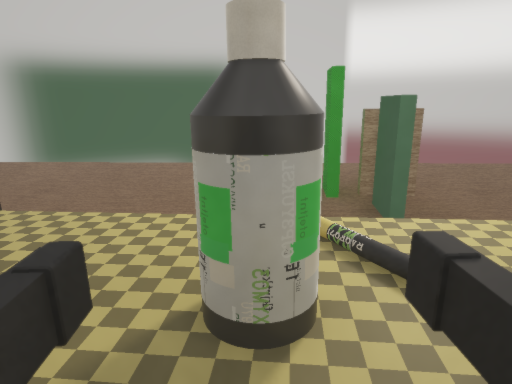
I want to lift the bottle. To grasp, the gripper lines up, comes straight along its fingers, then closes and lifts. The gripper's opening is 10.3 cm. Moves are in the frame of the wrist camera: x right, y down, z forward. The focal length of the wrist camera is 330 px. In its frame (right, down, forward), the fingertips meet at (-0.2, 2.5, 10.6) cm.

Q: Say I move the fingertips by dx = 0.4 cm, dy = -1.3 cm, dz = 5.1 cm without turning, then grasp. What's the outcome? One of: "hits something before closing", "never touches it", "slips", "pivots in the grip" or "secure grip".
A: slips

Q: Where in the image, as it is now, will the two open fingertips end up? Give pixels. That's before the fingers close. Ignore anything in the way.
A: (151, 220) and (367, 214)

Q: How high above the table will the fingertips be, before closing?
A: 6.5 cm

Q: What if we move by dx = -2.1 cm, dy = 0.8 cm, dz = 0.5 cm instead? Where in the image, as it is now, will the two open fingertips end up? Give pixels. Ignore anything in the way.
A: (34, 295) and (340, 285)

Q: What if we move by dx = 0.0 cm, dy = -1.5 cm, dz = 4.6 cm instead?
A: (139, 217) and (362, 211)

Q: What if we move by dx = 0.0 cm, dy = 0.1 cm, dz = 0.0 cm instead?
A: (88, 280) and (407, 270)

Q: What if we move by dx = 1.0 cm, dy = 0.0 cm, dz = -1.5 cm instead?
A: (99, 289) and (468, 277)
